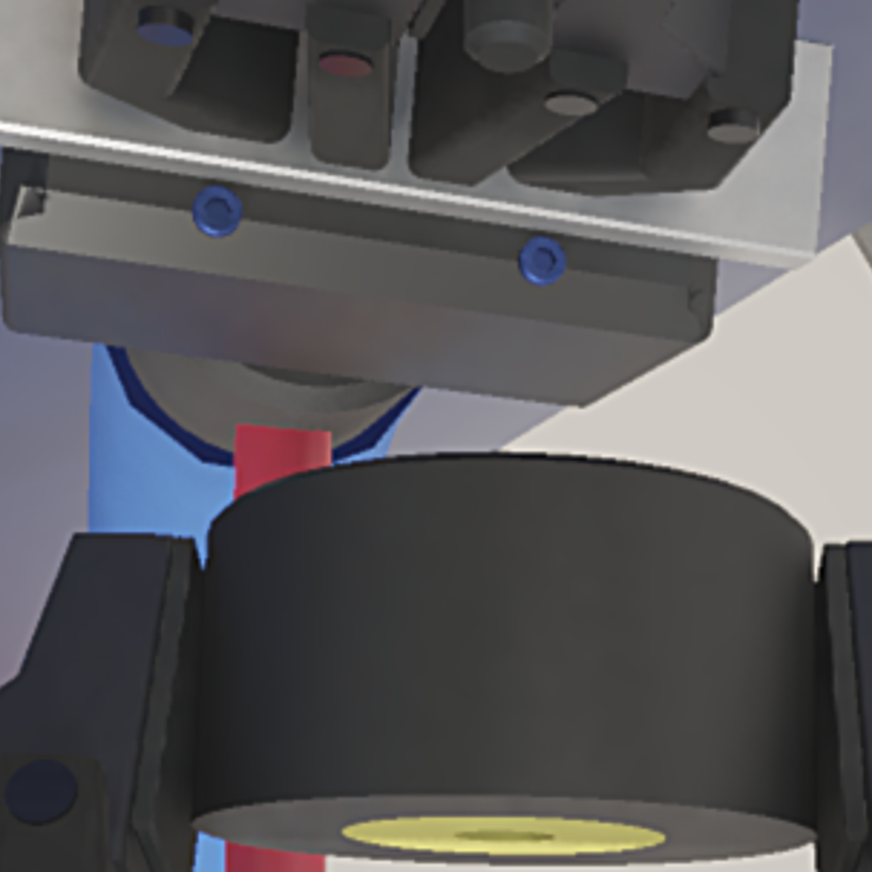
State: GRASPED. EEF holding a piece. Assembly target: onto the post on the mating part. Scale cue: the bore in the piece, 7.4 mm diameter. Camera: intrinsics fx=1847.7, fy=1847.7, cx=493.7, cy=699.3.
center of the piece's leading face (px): (509, 542)
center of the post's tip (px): (507, 57)
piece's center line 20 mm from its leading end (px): (504, 811)
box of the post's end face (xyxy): [477, 41, 537, 72]
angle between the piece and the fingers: 21°
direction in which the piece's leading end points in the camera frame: [0.02, -0.98, 0.18]
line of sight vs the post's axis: 60°
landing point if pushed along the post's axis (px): (519, 70)

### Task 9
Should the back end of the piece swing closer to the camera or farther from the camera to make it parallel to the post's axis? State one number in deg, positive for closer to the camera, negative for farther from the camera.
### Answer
0

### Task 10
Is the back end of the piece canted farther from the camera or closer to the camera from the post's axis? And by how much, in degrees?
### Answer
0°

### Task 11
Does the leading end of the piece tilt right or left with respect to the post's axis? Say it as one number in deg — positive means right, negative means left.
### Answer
0

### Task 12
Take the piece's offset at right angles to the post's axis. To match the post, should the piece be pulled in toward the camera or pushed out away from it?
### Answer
Pulled in

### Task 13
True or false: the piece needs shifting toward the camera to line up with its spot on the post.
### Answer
True
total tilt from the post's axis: 0°
